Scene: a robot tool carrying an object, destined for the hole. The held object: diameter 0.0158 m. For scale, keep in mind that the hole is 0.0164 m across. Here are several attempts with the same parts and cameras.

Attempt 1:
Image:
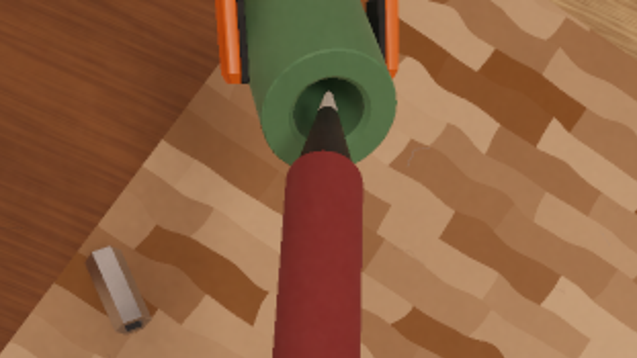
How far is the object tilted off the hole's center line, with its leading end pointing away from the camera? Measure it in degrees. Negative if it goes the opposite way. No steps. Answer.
5
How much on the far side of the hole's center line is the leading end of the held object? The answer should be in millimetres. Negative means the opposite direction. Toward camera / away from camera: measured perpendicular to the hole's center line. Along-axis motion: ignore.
-5.2
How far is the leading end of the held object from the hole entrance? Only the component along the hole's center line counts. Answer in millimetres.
0.3 mm

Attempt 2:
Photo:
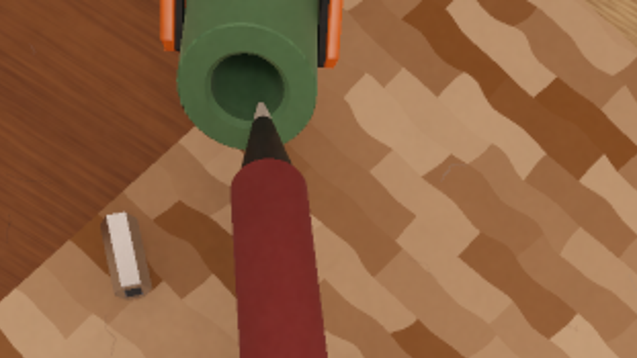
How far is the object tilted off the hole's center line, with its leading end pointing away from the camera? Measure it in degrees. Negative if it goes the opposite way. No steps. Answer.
2
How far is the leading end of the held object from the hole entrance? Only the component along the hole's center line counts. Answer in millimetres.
4.8 mm

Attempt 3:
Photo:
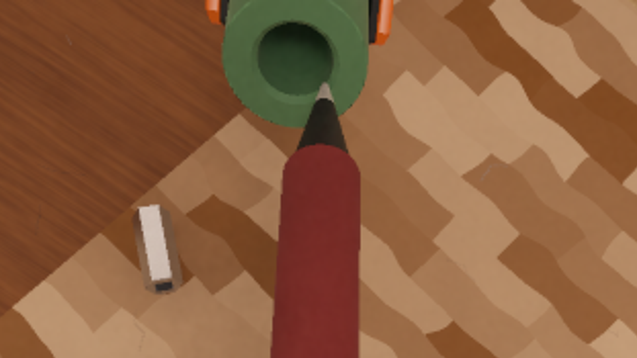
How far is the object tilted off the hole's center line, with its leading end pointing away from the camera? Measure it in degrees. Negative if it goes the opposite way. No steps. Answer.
-2
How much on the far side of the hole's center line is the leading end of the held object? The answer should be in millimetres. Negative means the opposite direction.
4.2
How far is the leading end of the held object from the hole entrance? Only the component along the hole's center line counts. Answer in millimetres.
0.2 mm

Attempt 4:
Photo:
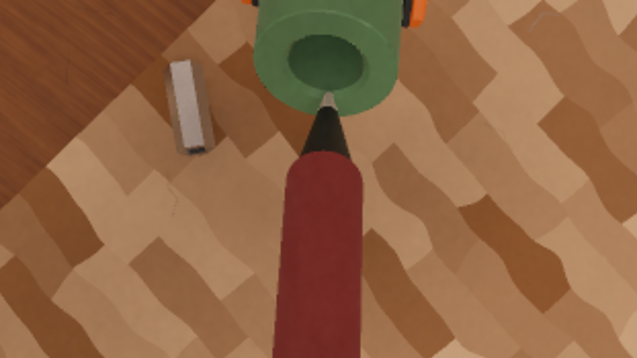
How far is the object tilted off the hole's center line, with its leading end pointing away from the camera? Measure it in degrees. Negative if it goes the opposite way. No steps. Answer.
16
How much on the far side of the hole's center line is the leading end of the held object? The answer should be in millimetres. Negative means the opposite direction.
5.3
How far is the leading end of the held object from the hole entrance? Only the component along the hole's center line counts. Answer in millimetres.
2.1 mm

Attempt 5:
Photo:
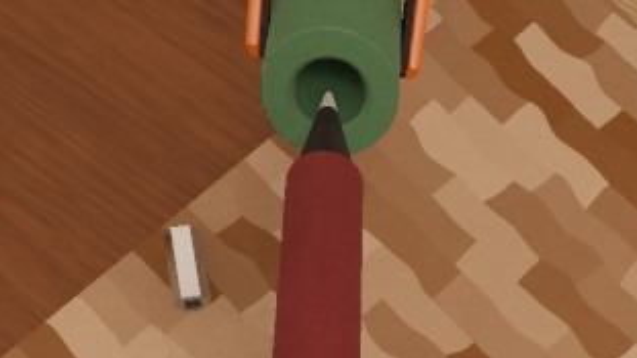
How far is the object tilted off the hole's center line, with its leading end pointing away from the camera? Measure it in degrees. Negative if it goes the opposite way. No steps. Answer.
-2
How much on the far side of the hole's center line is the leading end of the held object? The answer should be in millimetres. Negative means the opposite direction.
-2.7
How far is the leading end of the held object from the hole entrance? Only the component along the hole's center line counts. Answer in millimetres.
3.7 mm

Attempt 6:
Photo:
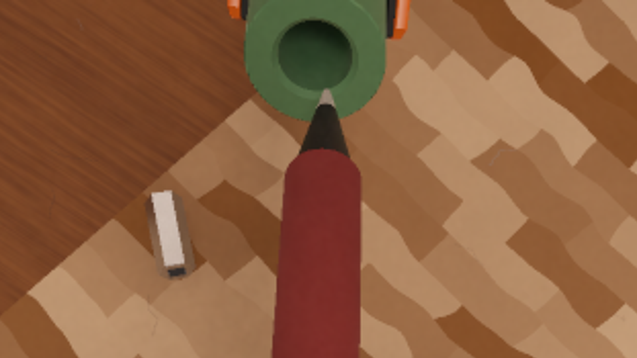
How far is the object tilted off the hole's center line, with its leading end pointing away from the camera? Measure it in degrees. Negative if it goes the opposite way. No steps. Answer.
0
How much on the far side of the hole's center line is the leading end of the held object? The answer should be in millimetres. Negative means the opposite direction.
3.7
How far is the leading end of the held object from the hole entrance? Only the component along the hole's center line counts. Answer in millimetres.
5.3 mm

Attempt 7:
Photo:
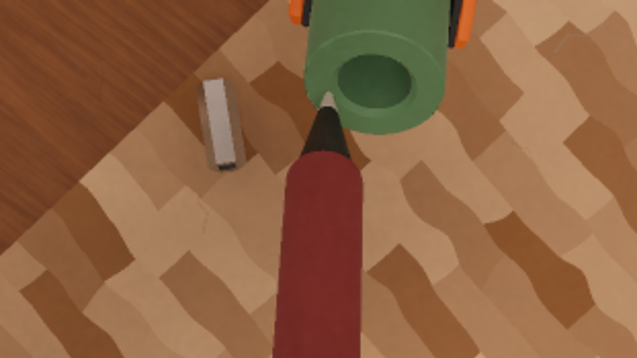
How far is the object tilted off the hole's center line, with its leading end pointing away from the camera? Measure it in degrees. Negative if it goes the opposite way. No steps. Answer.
15
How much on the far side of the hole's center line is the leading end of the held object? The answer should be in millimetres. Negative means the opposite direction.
1.0
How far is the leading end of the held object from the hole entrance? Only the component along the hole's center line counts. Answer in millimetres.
2.5 mm

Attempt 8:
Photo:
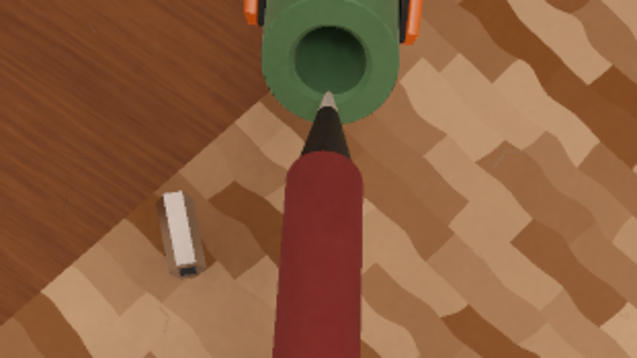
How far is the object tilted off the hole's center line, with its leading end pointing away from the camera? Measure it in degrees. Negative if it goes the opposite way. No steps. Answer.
0
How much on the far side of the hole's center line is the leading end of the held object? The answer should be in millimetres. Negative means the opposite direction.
0.0
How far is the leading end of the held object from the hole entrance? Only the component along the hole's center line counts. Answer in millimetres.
10.7 mm
